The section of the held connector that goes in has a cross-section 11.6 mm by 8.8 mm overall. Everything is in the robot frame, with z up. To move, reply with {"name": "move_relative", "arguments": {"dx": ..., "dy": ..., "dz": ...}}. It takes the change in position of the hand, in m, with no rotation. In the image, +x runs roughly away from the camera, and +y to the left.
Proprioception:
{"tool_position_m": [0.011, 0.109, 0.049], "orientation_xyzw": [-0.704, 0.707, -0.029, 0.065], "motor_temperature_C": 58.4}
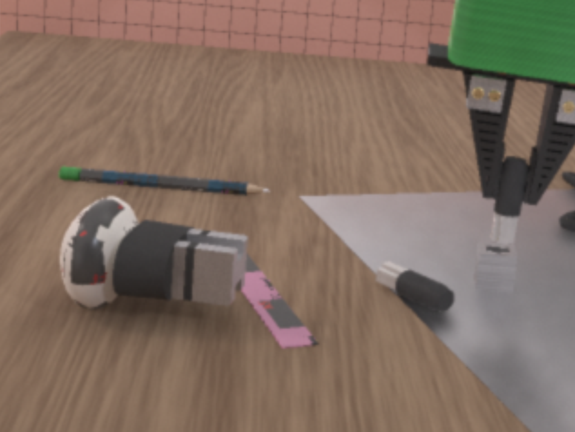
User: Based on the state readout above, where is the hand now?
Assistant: [0.011, 0.109, 0.049]
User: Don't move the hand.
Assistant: {"name": "move_relative", "arguments": {"dx": 0.000, "dy": 0.000, "dz": 0.000}}
